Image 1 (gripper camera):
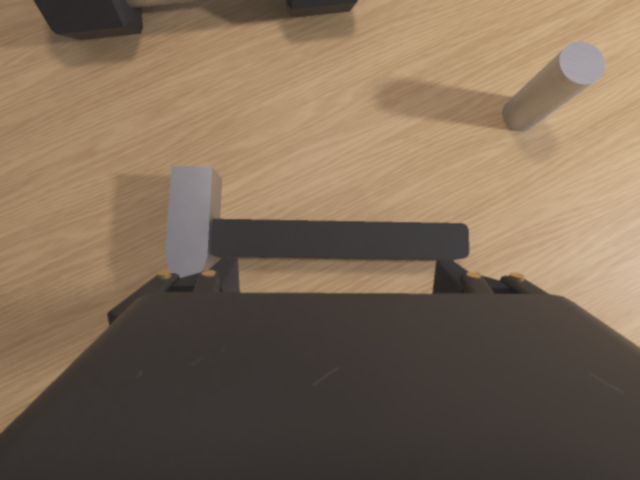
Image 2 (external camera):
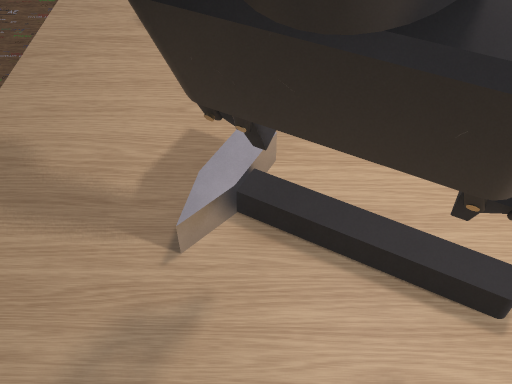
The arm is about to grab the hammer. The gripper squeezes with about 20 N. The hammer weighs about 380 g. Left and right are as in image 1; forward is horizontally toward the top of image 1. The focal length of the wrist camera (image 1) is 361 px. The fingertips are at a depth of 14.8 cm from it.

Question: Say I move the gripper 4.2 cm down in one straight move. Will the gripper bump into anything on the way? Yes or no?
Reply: No
